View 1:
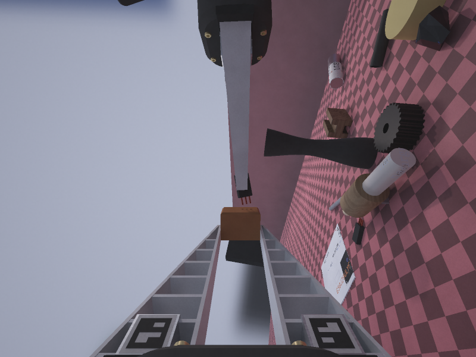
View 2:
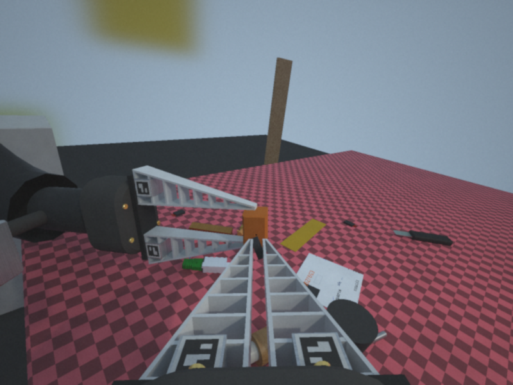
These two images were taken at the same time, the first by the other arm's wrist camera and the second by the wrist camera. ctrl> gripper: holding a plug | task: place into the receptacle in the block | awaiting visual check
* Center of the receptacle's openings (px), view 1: [246, 209]
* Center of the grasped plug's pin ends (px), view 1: [246, 204]
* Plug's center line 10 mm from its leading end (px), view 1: [244, 192]
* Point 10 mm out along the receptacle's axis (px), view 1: [246, 197]
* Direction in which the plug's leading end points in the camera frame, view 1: [0.18, 0.98, -0.01]
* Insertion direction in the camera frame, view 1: [0.00, 0.99, 0.12]
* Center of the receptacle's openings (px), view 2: [256, 238]
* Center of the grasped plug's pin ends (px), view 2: [257, 241]
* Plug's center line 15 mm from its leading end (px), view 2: [257, 247]
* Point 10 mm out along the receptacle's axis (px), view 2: [255, 244]
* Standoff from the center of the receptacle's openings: 4.0 mm
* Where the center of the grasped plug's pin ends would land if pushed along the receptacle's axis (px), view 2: [257, 238]
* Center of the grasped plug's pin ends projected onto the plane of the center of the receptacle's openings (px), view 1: [246, 208]
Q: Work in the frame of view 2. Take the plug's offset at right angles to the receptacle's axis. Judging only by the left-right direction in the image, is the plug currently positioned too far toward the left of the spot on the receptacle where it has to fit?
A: No
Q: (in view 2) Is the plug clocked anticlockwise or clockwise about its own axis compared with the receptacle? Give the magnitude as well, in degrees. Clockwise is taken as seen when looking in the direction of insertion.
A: Anticlockwise, 21°
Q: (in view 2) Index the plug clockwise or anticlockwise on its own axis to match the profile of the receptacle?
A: Clockwise
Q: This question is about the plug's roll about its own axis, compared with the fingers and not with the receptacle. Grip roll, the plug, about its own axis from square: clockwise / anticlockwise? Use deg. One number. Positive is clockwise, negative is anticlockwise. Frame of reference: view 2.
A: -21
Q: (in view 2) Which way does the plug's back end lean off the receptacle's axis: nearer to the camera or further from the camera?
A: Nearer
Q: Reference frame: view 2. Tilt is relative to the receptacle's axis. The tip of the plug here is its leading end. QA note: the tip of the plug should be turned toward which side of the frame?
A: Right
